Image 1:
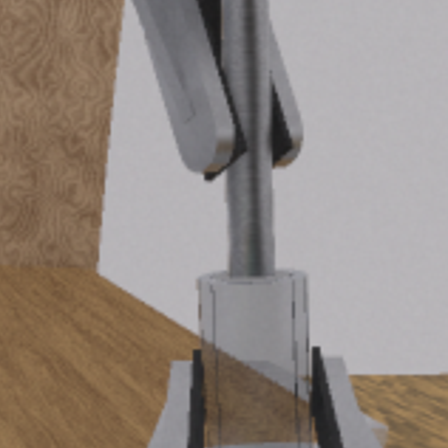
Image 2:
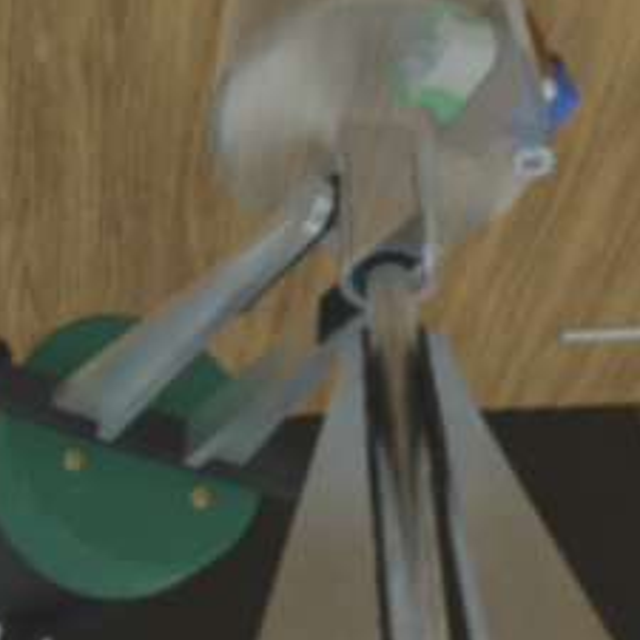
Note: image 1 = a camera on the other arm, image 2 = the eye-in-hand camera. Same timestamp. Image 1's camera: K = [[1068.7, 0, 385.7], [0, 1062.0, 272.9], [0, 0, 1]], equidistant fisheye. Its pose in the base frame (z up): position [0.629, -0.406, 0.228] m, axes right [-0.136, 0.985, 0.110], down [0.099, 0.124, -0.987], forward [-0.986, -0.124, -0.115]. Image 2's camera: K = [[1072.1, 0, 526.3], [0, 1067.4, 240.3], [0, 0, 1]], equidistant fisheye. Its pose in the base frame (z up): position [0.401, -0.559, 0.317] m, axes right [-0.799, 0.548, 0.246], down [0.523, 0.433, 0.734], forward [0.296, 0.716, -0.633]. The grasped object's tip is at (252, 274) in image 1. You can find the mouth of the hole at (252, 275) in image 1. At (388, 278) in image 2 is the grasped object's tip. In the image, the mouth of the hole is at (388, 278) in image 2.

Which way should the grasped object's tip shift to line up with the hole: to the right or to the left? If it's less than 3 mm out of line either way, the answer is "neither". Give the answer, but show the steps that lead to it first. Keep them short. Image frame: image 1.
Leading end at (252, 274), hole at (252, 275)
Gap along the axis ≈ 0.2 mm
Pushed straight in, it lands at (252, 275)
Its miss has a component of 0.0 px to the right
Scale that way ≈ 6.62 px/mm
Offset = 0.0 / 6.62 = 0.0 mm
=> neither
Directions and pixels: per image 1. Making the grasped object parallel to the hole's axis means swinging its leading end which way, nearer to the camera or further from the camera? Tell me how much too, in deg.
0 degrees
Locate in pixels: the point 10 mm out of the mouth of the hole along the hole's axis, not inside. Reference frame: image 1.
(249, 210)
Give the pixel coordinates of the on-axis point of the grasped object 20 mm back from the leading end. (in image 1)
(247, 142)
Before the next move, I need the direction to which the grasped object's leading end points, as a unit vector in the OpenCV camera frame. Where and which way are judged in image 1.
[0.02, 0.99, 0.14]
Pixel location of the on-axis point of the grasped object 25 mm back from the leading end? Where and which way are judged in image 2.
(398, 401)
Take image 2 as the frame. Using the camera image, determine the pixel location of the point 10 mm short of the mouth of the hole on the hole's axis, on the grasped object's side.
(391, 324)
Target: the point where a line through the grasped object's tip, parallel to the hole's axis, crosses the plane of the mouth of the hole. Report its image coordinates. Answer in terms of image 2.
(388, 278)
